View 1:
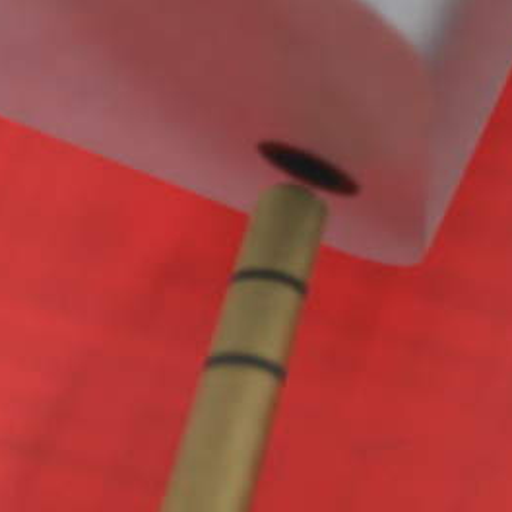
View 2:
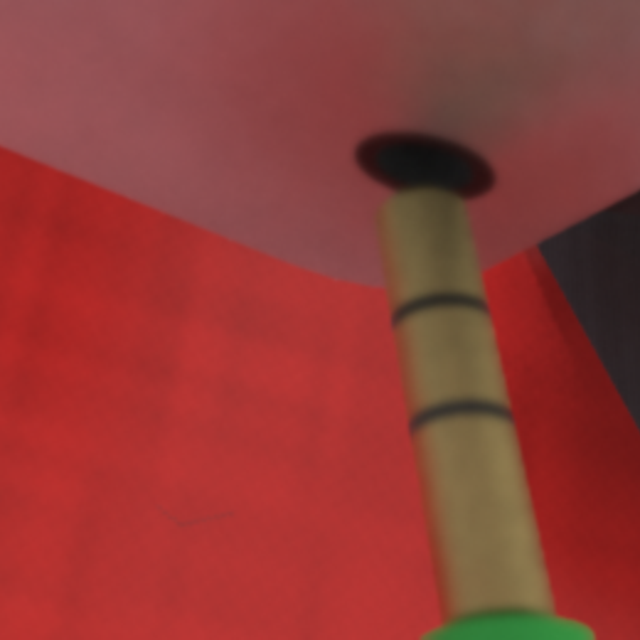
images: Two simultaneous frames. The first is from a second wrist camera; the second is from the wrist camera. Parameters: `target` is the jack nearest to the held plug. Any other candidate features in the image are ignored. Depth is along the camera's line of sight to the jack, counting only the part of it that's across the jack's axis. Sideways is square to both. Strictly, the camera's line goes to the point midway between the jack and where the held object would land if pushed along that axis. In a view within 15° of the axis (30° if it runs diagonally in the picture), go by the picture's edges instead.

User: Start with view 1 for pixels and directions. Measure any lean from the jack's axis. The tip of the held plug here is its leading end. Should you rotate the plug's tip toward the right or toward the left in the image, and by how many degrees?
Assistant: Toward the right, 10.7°
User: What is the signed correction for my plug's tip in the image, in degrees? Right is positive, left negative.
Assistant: 10.7°
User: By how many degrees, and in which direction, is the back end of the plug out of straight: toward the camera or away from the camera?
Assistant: 17.3°, toward the camera
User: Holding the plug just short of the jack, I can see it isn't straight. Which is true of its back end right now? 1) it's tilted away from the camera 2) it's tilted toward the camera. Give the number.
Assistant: 2
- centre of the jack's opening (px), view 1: (308, 169)
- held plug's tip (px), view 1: (294, 197)
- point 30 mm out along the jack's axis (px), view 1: (129, 500)
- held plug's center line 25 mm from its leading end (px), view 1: (215, 476)
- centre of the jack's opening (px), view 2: (423, 167)
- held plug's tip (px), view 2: (417, 203)
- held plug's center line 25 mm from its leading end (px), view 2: (486, 555)
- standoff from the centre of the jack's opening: 3 mm
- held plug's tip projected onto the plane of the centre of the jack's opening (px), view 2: (425, 167)
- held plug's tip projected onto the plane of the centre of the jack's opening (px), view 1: (309, 169)
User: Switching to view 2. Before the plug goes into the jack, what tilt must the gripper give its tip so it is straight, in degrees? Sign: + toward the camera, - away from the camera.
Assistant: +8.1°
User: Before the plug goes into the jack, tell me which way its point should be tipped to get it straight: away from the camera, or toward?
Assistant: Toward
